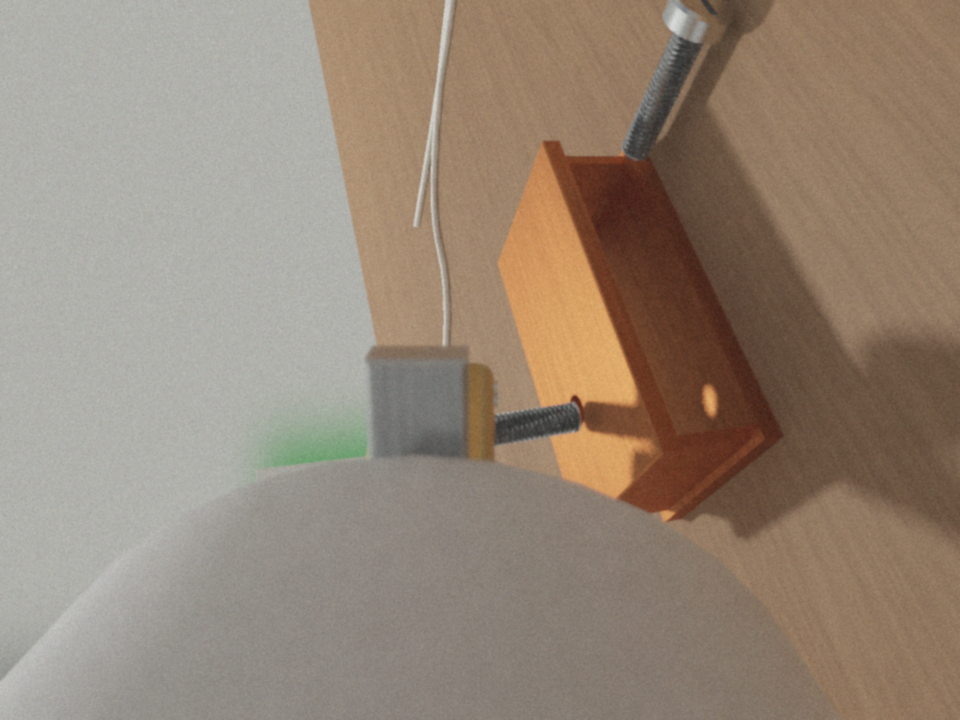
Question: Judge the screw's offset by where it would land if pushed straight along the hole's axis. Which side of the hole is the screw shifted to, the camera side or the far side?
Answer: The camera side, 5 mm.

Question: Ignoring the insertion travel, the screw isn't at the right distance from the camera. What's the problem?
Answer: It's too close to the camera.

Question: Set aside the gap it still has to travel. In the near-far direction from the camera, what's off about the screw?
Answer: It's too near the camera.

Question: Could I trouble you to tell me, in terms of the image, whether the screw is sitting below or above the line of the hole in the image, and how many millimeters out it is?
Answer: Below, 1 mm

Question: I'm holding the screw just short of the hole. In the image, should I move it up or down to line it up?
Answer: up

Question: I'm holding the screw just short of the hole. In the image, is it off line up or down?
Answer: down

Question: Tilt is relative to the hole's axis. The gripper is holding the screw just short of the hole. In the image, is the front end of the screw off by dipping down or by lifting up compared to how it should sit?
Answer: up

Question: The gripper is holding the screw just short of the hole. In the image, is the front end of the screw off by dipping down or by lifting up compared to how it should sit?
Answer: up
